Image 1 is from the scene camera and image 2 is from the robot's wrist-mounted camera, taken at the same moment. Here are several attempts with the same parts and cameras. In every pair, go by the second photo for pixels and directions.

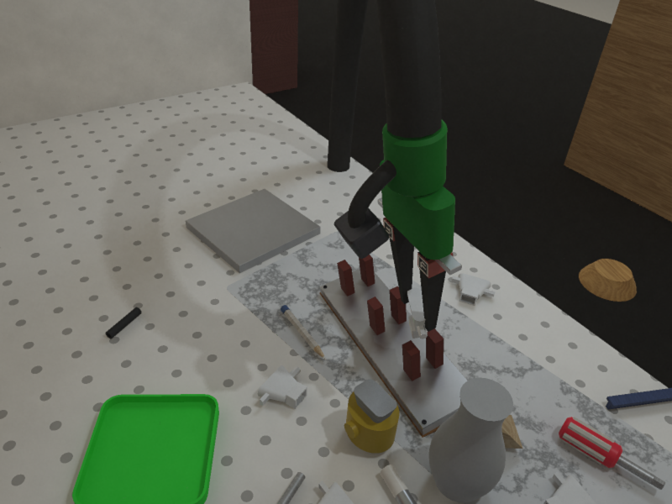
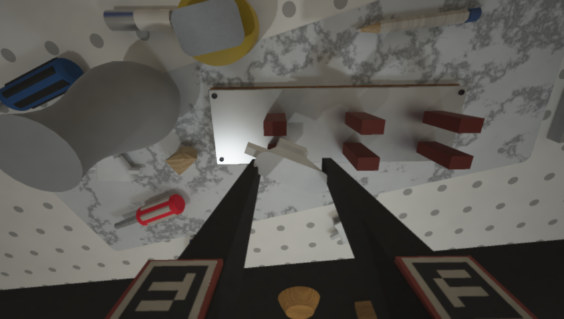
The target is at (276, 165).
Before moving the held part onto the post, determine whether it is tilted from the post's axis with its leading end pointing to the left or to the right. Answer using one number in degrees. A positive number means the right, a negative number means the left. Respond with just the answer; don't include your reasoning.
0

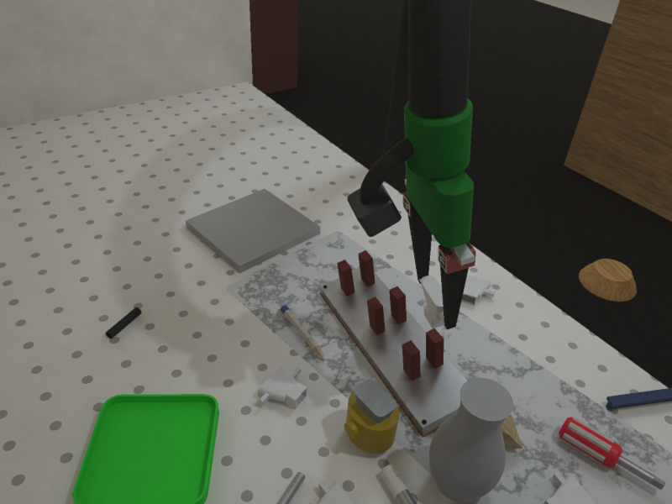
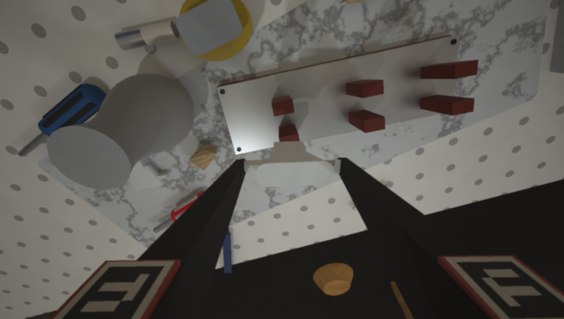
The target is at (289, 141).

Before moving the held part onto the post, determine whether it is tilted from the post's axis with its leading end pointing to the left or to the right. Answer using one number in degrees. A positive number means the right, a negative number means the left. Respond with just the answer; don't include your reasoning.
-3

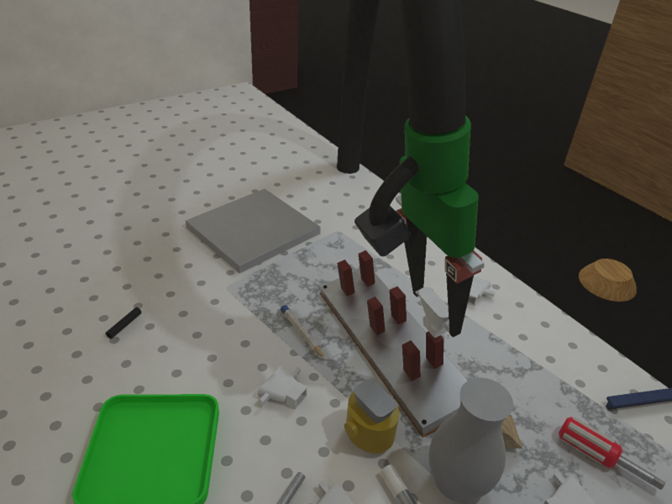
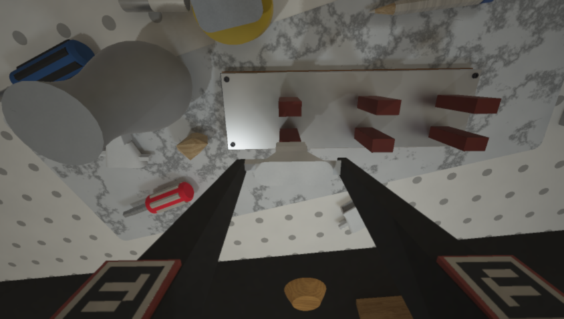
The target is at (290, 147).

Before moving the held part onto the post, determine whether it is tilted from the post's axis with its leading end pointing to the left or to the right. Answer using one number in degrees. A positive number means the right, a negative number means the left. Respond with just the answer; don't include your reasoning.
0

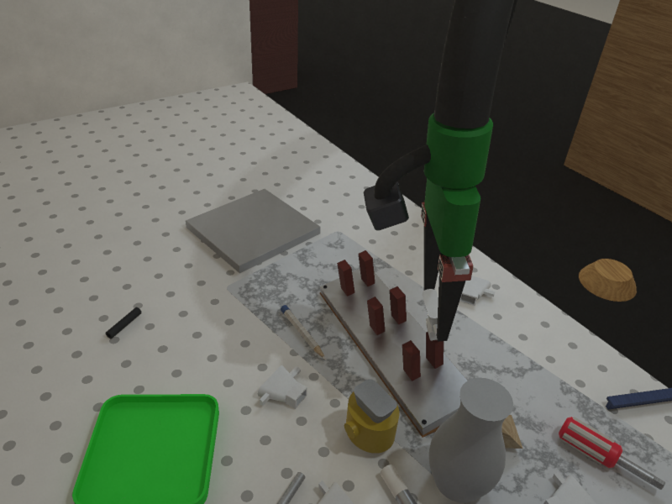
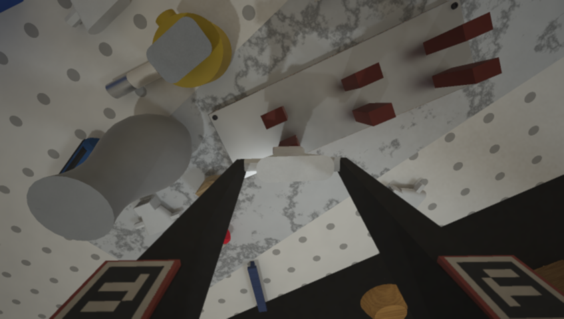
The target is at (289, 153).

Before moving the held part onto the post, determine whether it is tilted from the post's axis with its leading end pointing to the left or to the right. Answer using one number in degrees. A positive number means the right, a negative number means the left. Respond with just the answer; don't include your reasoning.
-8
